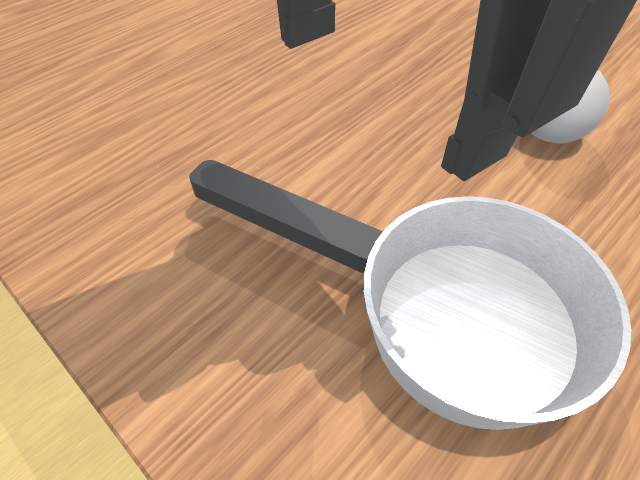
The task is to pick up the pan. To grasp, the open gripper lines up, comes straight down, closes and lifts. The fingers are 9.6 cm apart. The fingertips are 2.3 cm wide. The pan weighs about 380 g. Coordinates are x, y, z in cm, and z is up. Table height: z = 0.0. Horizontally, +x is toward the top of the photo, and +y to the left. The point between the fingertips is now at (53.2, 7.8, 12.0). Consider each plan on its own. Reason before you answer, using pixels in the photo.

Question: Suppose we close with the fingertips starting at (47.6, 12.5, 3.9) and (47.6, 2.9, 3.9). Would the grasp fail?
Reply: Open fingertips: (275, 304) and (474, 303)
Their height above the table: 3.9 cm
Way in: clear.
Between the pads: nothing. They close 0.3 cm short of it.
Answer: Yes.

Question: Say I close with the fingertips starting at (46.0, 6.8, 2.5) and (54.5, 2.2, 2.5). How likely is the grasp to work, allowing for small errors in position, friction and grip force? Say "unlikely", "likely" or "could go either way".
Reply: Open fingertips: (395, 346) and (459, 214)
Their height above the table: 2.5 cm
Way in: a finger hits the pan at (463, 201).
Answer: unlikely

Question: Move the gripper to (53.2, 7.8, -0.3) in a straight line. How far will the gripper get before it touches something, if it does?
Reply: Path of the gripper's tip: (380, 89) to (361, 259)
Height above the table: 12.0 cm to -0.3 cm
After 11.7 cm, a finger hits the pan at (400, 321).
Answer: About 11.7 cm

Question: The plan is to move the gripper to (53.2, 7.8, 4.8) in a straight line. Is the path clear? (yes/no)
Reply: Path of the gripper's tip: (380, 89) to (367, 204)
Height above the table: 12.0 cm to 4.8 cm
Nothing is in the way.
Answer: yes

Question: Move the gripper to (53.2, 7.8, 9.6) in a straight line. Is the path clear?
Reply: Path of the gripper's tip: (380, 89) to (375, 134)
Height above the table: 12.0 cm to 9.6 cm
Nothing is in the way.
Answer: Yes.
